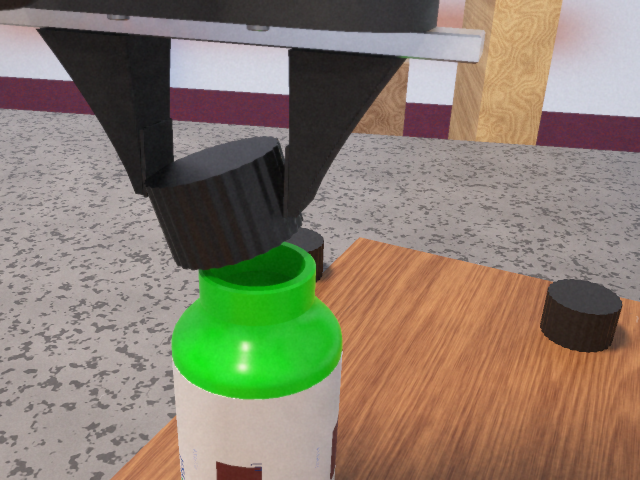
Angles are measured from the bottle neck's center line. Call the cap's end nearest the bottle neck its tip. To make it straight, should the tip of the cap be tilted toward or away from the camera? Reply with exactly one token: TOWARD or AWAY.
AWAY
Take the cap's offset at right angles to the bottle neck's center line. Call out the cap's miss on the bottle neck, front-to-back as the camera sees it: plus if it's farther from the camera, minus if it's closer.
+2 mm
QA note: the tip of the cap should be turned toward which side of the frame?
Left
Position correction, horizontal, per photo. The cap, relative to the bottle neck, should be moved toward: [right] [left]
Right
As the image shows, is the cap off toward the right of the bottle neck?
No
